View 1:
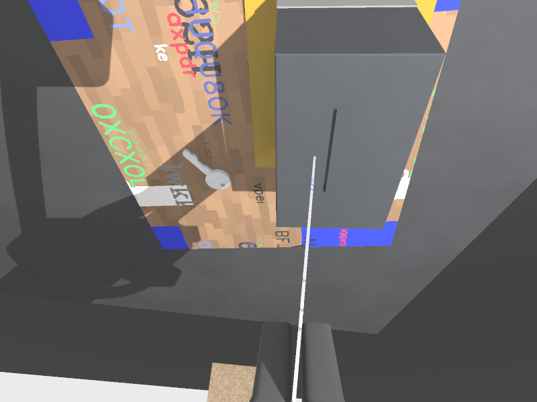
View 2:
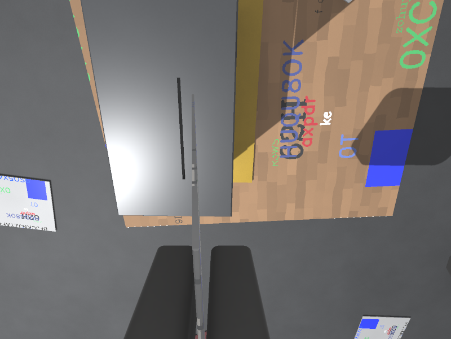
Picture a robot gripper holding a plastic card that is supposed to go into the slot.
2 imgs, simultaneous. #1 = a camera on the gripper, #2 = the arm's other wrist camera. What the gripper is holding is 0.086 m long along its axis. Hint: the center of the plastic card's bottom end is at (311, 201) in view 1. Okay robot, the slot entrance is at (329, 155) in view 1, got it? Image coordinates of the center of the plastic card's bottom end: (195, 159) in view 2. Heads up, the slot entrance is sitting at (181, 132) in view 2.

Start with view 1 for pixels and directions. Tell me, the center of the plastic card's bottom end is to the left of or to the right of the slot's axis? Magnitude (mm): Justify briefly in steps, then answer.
Tip at (311, 201), slot at (329, 155)
Gap along the axis ≈ 32.0 mm
Pushed straight in, it lands at (308, 155)
Its miss has a component of 20.2 px to the left
Scale that way ≈ 1.99 px/mm
Offset = 20.2 / 1.99 = 10.2 mm
Answer: Left, 10.2 mm
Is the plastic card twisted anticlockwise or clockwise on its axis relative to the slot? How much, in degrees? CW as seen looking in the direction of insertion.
Anticlockwise, 1°
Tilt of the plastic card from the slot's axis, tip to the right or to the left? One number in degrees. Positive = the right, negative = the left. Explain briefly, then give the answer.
Tip at (311, 201)
50 mm back along its center line: (302, 306)
If it were straight, that would be at (316, 307)
The difference has a component of 14.2 px to the left
At about 2.83 px/mm, that's 14.2 / 2.83 = 5.0 mm
Its tail end leans asin(5.0 / 50) = 6° that way, so its tip points to the right
Answer: 6
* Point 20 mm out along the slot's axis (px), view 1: (332, 183)
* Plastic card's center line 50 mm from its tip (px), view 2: (198, 236)
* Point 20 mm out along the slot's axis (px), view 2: (175, 147)
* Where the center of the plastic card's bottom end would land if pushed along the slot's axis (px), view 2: (201, 133)
